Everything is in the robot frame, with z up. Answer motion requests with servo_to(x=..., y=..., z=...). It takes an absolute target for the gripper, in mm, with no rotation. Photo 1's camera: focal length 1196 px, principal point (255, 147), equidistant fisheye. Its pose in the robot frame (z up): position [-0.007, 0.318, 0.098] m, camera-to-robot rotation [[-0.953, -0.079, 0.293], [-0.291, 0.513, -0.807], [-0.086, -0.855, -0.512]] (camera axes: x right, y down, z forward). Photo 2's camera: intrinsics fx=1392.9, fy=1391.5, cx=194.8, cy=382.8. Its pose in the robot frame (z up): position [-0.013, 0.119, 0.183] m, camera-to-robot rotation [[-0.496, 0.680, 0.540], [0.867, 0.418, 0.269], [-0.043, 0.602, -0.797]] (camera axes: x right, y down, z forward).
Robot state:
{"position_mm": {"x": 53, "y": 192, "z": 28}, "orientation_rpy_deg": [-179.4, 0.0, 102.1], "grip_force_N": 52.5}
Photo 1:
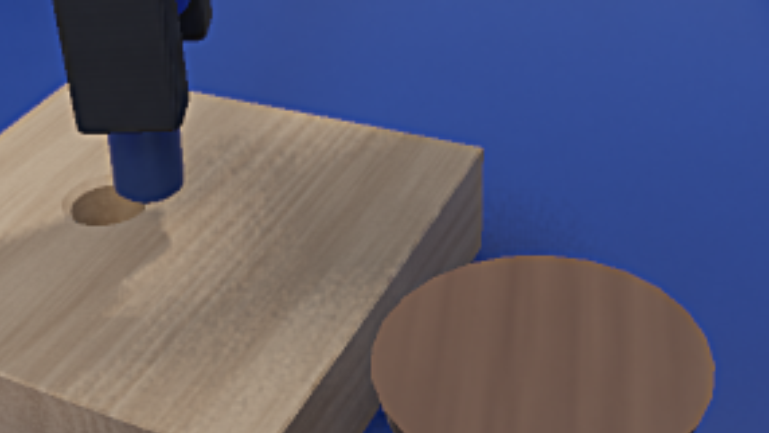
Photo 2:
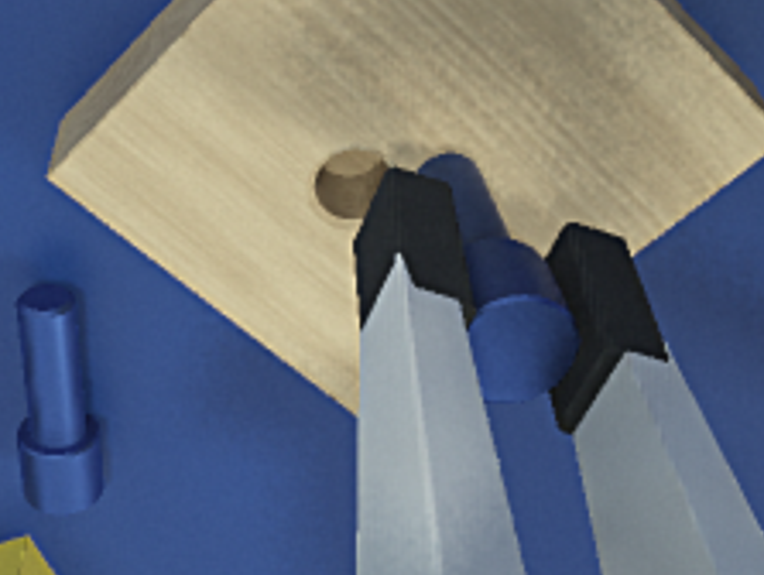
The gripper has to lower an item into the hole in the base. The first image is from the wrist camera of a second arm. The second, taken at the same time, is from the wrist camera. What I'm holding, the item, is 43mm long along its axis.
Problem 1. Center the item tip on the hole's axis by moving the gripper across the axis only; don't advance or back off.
servo_to(x=64, y=185, z=28)
